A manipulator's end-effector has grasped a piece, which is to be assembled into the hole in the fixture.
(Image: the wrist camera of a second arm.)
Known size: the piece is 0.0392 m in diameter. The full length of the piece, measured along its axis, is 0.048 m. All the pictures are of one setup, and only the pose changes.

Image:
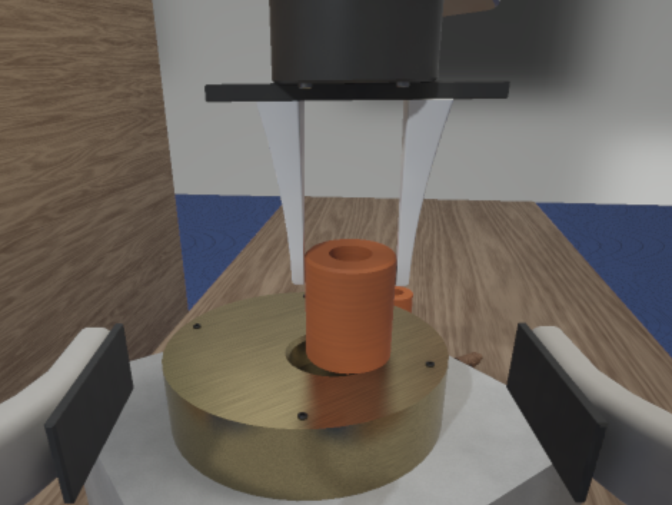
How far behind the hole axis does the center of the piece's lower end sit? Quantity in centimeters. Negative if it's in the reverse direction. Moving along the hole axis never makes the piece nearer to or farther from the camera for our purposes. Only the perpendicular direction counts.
0.0
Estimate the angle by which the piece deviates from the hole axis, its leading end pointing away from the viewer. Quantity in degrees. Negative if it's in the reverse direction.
3
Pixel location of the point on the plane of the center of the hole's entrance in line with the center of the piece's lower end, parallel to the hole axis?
(348, 352)
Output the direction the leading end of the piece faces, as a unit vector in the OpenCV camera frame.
[0.02, 0.88, 0.47]

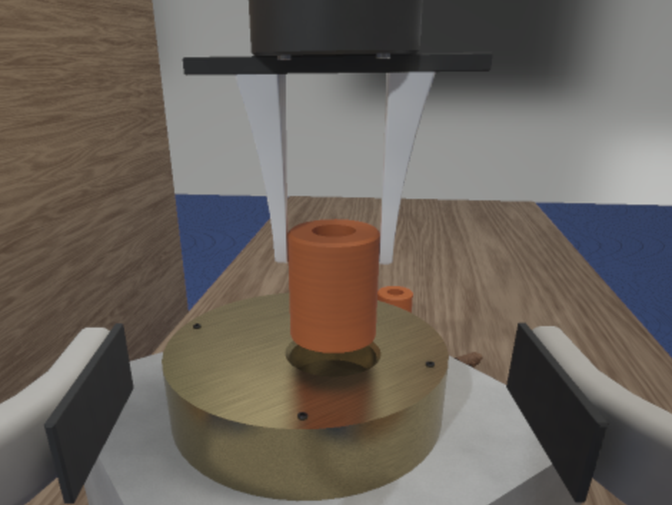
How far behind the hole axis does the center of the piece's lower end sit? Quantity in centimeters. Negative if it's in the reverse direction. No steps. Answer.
0.0
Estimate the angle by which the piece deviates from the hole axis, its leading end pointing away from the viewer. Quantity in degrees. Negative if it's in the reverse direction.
0
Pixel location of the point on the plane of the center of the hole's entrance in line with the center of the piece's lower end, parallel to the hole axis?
(332, 352)
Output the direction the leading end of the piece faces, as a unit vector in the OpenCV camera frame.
[0.01, 0.90, 0.43]

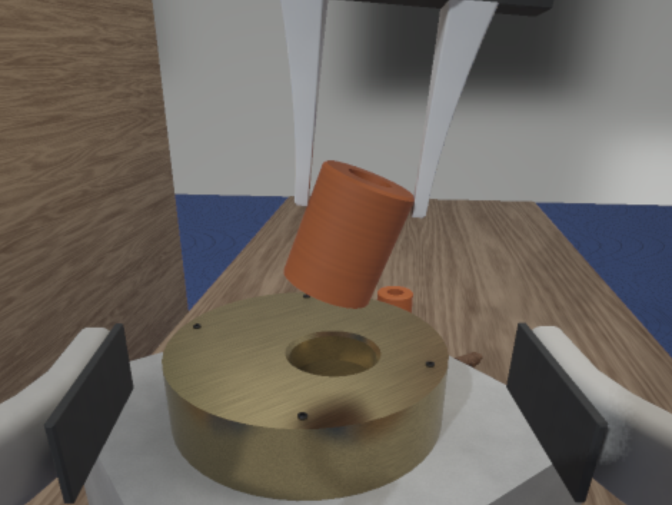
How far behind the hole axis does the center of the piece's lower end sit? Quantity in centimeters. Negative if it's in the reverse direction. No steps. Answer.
-0.7
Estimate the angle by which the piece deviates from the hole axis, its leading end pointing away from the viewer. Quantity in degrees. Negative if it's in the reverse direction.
-1
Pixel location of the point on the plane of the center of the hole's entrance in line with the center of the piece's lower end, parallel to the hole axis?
(326, 358)
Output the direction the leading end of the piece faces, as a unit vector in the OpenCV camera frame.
[-0.34, 0.85, 0.41]

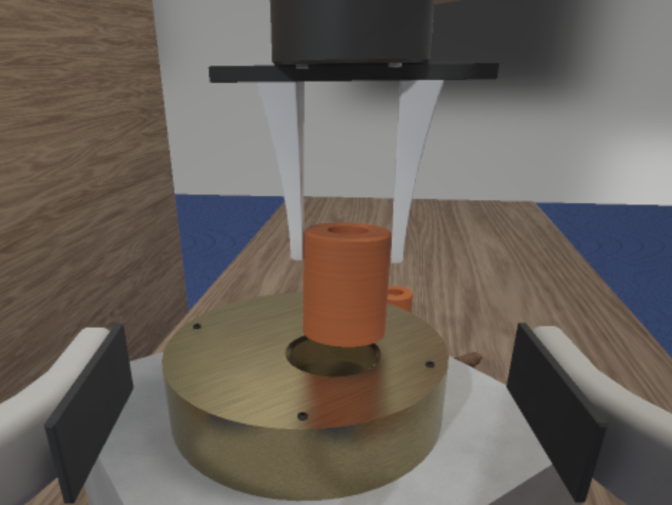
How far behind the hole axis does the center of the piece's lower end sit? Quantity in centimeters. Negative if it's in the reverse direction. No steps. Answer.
0.9
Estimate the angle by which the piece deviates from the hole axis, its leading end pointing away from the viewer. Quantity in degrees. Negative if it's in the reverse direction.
-5
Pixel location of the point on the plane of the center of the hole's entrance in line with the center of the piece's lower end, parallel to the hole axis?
(343, 343)
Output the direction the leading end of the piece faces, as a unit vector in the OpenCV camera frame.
[-0.01, 0.94, 0.35]

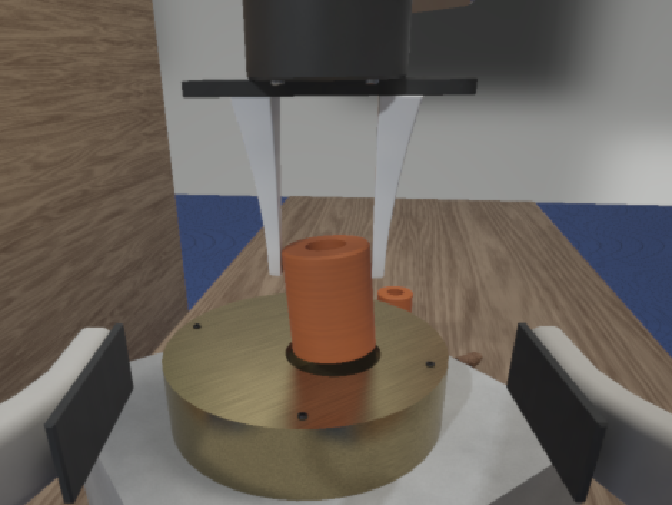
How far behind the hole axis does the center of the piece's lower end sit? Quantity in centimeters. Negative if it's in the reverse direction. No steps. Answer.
0.3
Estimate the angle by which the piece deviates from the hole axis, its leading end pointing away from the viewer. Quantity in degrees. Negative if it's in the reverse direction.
-3
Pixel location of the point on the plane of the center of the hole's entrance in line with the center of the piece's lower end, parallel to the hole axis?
(334, 348)
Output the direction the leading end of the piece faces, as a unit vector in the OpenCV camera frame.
[0.10, 0.92, 0.37]

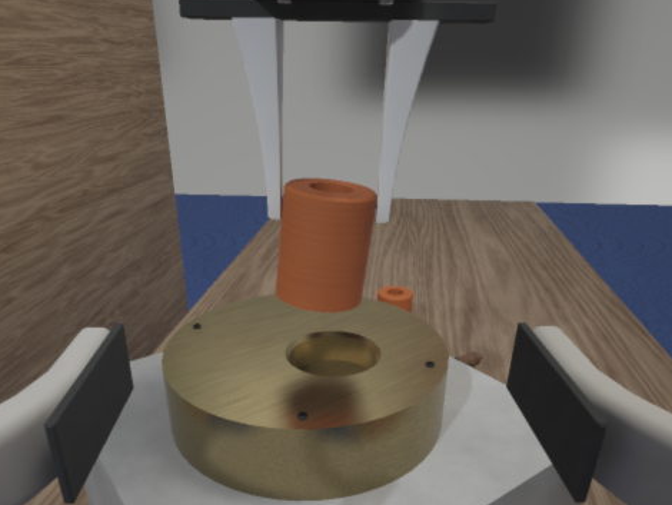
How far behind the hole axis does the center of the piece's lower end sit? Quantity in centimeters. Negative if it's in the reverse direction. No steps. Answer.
0.4
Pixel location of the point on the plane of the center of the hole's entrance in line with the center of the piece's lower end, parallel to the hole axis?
(318, 348)
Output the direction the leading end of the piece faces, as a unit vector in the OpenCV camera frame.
[-0.10, 0.90, 0.43]

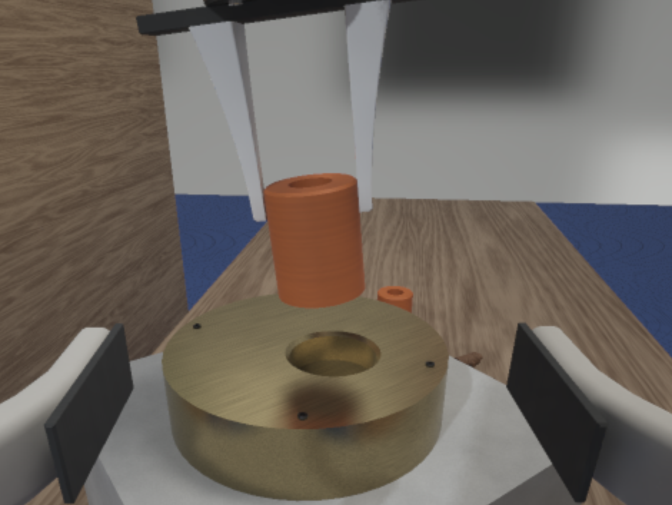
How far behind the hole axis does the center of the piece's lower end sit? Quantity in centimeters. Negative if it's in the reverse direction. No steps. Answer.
0.3
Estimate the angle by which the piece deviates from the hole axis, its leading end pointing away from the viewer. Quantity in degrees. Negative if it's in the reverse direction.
0
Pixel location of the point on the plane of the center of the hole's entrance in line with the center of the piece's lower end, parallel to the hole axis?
(321, 348)
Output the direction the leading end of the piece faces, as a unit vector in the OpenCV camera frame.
[0.11, 0.90, 0.42]

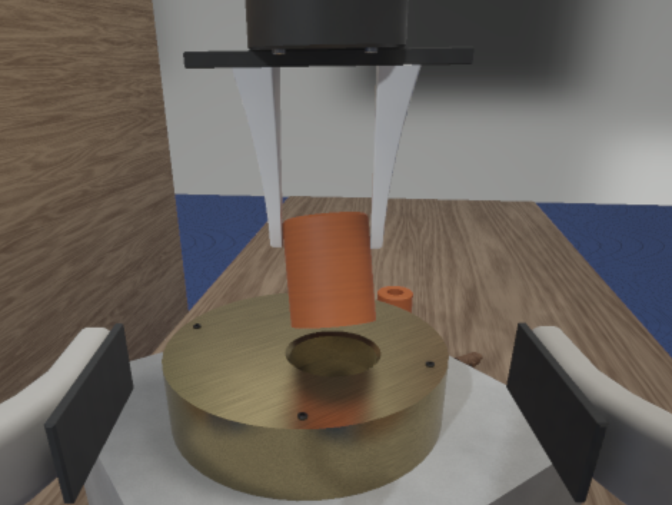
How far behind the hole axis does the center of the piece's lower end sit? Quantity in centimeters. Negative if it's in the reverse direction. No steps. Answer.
0.2
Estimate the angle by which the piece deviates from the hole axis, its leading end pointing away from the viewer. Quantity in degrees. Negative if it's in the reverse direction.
-20
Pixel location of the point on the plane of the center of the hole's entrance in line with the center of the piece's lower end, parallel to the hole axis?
(333, 349)
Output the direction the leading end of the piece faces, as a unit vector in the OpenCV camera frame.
[0.09, 0.99, 0.09]
